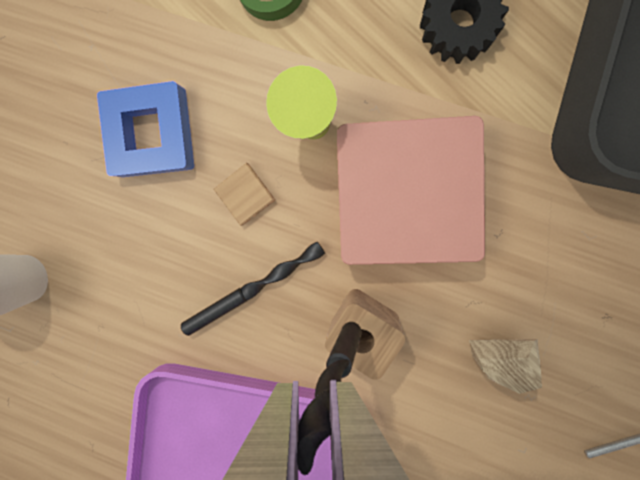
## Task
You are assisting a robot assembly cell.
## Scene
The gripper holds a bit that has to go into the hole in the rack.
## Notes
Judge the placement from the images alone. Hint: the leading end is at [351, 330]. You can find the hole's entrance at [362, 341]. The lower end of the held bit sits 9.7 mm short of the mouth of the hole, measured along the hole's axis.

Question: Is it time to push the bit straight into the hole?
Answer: No. Swing the bit's back end 4.2 degrees to the right, pivoting on its leading end. Move the bit 4 mm to the right and 7 mm further from the camera. Then slide it straight in.
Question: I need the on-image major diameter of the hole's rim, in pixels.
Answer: 25 px
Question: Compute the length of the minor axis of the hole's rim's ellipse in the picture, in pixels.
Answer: 24 px
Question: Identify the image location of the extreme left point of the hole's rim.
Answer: [349, 340]
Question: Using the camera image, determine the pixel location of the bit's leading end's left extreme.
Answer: [343, 329]
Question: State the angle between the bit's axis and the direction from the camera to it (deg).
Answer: 18.0 degrees
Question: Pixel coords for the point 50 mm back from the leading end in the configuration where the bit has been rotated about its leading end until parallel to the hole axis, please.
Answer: [345, 387]
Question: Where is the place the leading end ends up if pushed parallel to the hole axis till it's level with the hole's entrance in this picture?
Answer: [352, 323]
